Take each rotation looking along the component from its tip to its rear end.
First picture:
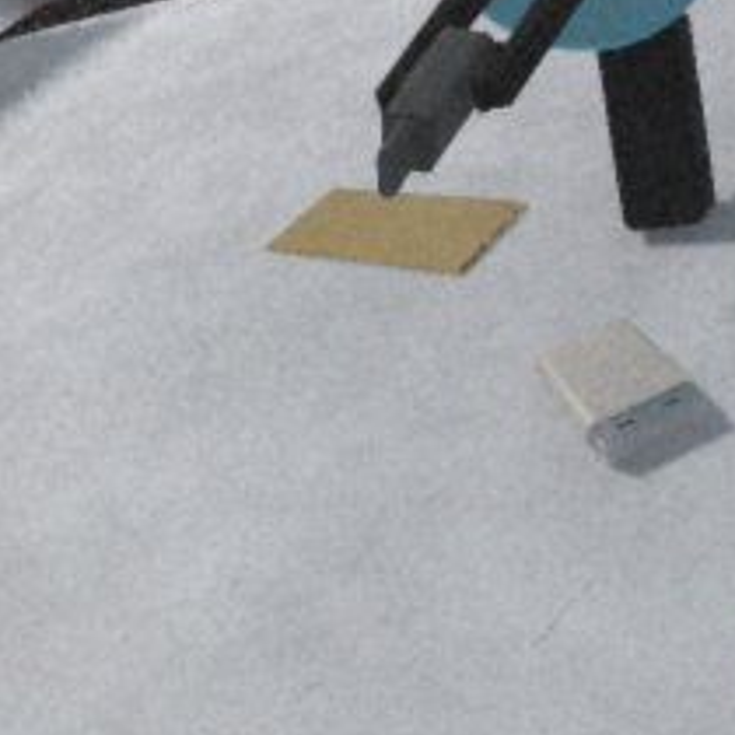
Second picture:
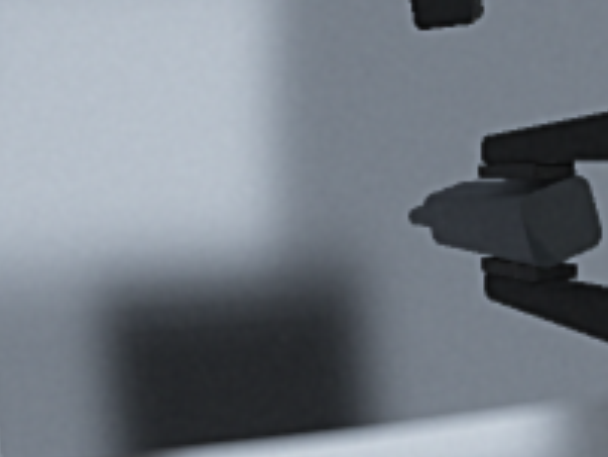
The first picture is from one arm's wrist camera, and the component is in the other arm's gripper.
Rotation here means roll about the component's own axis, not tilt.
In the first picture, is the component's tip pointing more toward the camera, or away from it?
Toward
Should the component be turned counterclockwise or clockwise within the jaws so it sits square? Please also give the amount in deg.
Counterclockwise, 17 degrees
